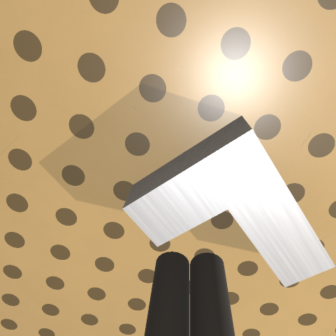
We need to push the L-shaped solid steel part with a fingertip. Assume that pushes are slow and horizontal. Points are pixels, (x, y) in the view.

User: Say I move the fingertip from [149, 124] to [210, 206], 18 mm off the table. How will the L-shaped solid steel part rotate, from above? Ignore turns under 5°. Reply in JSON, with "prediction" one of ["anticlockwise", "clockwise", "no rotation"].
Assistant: {"prediction": "anticlockwise"}
